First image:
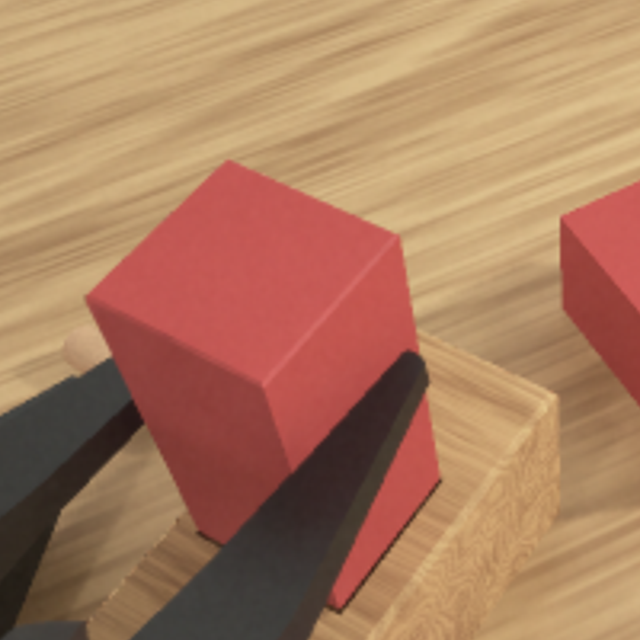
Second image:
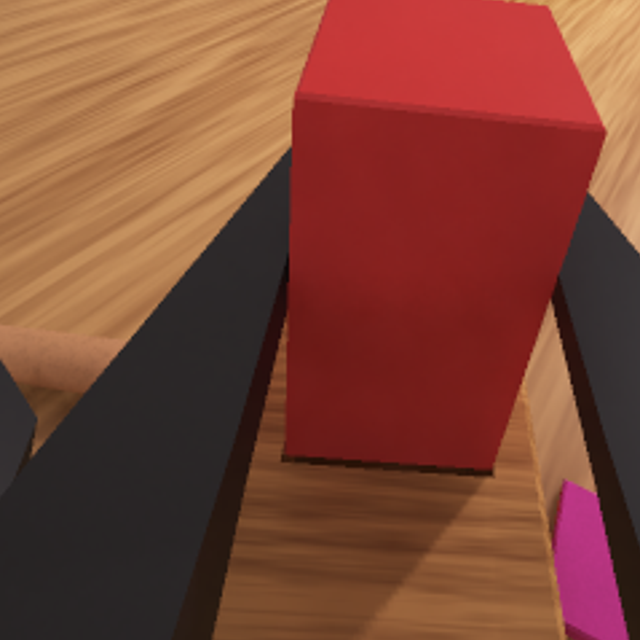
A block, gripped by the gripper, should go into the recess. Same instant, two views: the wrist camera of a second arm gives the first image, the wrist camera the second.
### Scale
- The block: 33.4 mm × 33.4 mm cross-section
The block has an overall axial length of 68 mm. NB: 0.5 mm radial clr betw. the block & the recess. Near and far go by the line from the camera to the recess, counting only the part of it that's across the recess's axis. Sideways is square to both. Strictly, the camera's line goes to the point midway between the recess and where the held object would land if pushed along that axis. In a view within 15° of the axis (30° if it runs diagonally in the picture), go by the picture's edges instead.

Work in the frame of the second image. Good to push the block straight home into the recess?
Yes. It's lined up and straight, so slide it straight in.
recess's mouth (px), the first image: (320, 506)
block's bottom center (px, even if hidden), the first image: (321, 504)
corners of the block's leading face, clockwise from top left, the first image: (304, 412), (436, 479), (339, 607), (202, 530)
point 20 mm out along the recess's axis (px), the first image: (301, 448)
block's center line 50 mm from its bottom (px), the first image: (267, 339)
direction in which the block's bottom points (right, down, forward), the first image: [0.02, 0.55, 0.84]
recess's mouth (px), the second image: (393, 370)
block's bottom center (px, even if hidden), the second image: (393, 368)
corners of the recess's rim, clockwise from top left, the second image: (314, 286), (477, 301), (494, 478), (280, 462)
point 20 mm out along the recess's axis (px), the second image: (405, 297)
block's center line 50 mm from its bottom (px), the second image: (429, 151)
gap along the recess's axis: 0 mm
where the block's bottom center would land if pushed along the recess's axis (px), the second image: (393, 369)
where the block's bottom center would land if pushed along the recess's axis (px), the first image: (321, 505)
